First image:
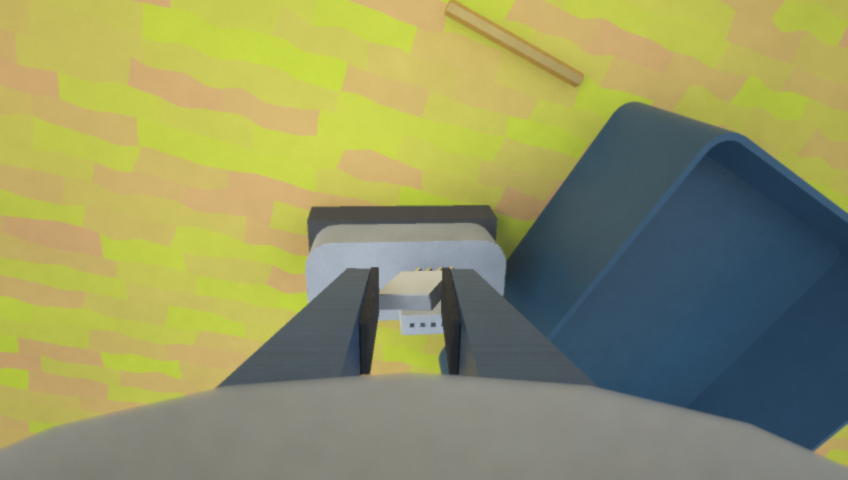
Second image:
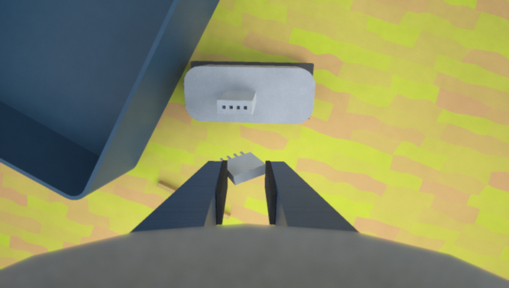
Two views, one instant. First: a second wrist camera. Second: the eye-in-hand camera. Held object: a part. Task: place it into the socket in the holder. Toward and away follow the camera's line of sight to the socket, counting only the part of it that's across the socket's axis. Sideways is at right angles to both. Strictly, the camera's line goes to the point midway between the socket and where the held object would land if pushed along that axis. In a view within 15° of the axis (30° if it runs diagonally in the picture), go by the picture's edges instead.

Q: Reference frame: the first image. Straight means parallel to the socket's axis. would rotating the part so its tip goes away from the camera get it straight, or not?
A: no
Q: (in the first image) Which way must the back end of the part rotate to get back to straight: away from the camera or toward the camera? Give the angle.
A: Away from the camera, 8°
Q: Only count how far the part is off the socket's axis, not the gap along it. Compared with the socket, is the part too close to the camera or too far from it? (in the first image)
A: Too close
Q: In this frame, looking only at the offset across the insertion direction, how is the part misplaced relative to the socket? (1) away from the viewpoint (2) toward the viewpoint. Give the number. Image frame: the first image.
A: 2
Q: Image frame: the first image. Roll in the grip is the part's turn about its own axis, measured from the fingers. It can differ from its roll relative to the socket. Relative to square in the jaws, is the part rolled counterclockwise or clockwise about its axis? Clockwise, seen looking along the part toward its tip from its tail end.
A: counterclockwise
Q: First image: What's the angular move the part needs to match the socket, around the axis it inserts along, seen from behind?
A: 11 degrees clockwise
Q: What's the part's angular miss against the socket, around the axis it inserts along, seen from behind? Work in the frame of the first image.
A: 11 degrees counterclockwise
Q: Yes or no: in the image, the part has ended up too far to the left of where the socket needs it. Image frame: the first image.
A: No
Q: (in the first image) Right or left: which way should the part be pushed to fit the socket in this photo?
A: It should be pushed to the left.
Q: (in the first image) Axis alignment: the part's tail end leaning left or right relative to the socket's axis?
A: left
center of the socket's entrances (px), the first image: (428, 325)
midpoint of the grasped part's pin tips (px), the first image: (436, 268)
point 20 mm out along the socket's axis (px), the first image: (436, 359)
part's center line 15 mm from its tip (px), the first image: (416, 288)
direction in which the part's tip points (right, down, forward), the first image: [0.37, -0.29, 0.88]
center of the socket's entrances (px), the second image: (234, 107)
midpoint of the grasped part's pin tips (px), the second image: (231, 155)
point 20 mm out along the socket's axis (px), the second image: (228, 116)
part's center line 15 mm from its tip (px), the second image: (242, 166)
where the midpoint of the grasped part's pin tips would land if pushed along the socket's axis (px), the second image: (232, 151)
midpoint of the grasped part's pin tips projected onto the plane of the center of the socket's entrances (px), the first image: (433, 260)
